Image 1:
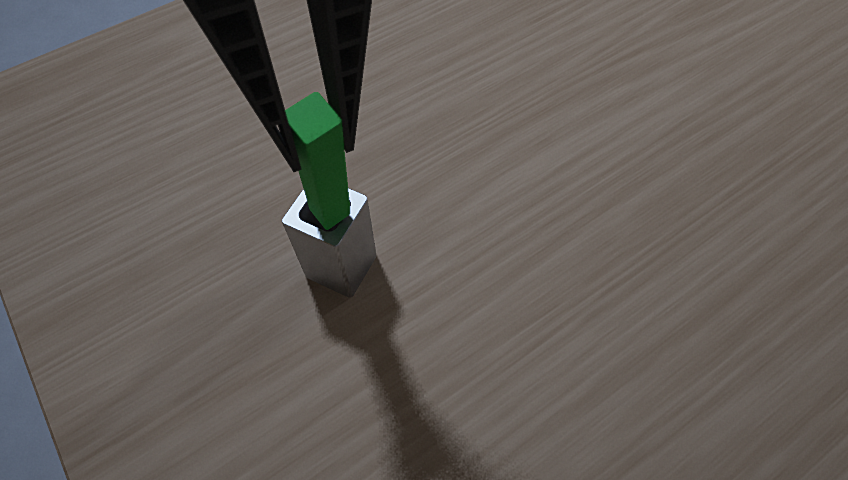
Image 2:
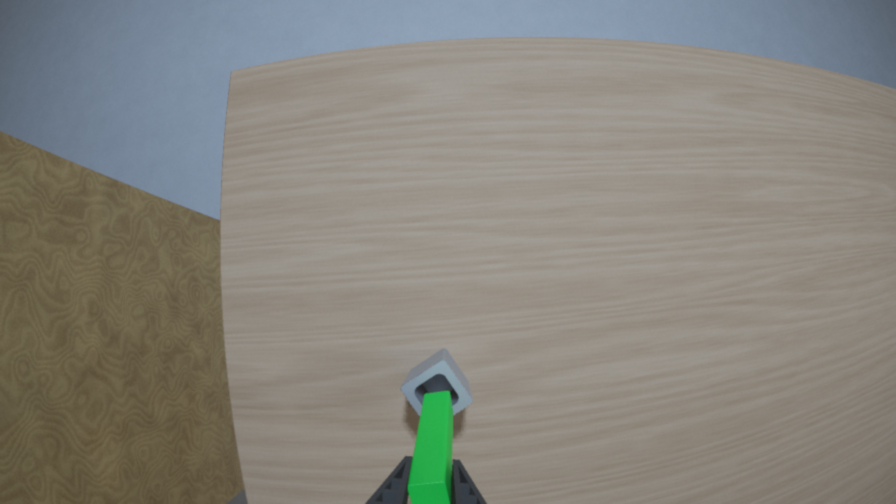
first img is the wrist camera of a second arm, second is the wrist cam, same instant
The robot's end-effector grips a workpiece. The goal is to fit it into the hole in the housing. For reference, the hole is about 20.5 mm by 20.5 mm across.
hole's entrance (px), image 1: (324, 209)
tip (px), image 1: (330, 210)
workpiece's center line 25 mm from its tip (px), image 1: (326, 189)
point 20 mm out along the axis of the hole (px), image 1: (318, 185)
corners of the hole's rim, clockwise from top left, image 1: (317, 184), (354, 200), (332, 234), (294, 217)
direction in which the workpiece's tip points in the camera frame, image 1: [-0.09, 0.30, 0.95]
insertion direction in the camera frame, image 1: [0.00, 0.48, 0.88]
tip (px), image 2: (438, 403)
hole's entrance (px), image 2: (436, 395)
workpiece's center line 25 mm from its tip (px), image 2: (436, 424)
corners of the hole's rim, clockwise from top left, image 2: (411, 390), (441, 370), (461, 399), (431, 419)
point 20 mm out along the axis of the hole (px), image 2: (435, 403)
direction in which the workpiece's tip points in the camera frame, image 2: [0.02, -0.09, 1.00]
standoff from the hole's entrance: 3.7 mm
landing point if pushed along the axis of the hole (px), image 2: (438, 402)
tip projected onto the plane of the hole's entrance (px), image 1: (331, 214)
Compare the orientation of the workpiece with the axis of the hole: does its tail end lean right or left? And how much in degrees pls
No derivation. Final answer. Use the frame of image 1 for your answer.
1 degree right
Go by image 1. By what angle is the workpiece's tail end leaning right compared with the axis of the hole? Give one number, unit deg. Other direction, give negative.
1
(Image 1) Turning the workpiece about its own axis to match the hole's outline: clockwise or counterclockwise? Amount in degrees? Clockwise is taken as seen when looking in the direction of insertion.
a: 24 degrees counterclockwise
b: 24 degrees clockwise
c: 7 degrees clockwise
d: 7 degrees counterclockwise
a
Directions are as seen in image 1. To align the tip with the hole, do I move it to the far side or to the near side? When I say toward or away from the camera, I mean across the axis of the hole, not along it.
far side
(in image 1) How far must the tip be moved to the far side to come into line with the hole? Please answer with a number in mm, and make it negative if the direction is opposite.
3.8
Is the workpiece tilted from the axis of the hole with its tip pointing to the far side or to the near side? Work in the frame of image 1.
far side
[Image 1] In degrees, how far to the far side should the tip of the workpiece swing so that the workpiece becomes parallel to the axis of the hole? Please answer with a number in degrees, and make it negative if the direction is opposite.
-12
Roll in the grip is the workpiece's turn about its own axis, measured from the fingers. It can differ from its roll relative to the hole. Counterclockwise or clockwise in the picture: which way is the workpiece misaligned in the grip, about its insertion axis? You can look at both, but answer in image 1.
counterclockwise
